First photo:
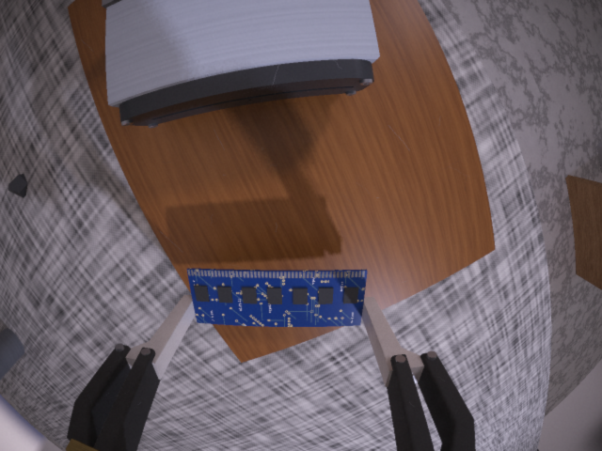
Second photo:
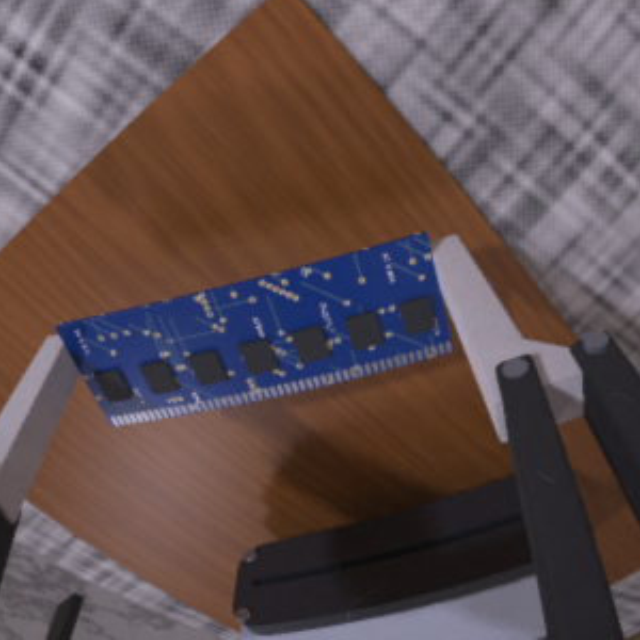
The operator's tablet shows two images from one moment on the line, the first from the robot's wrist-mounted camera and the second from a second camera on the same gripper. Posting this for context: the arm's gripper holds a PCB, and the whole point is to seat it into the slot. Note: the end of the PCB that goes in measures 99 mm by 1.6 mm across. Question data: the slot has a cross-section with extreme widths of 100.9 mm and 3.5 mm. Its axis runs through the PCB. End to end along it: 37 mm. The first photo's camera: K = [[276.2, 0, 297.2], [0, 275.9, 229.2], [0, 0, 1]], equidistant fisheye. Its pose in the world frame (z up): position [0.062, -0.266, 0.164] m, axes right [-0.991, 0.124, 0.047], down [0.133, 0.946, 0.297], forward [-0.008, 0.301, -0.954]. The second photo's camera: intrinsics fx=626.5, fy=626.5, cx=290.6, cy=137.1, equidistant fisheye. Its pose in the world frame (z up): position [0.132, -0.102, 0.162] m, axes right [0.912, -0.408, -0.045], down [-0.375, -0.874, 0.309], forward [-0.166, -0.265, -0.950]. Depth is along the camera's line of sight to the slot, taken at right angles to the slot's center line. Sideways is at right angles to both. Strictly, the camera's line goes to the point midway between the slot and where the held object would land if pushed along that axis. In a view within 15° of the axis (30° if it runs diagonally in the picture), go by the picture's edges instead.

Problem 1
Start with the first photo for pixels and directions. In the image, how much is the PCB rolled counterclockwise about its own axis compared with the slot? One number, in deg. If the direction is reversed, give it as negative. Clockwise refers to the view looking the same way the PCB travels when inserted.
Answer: 3
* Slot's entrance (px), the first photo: (248, 97)
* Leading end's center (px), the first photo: (274, 270)
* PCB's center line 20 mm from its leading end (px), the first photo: (276, 302)
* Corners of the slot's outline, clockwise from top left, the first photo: (152, 119), (352, 86), (350, 87), (155, 119)
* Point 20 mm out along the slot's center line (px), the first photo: (253, 138)
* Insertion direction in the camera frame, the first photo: [-0.12, -0.95, -0.30]
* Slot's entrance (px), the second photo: (381, 557)
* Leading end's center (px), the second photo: (274, 396)
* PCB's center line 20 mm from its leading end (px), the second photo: (250, 340)
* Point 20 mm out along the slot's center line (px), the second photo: (362, 528)
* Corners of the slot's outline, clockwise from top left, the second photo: (255, 578), (517, 512), (519, 520), (254, 586)
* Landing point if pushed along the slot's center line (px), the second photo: (381, 558)
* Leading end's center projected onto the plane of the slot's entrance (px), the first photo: (248, 97)
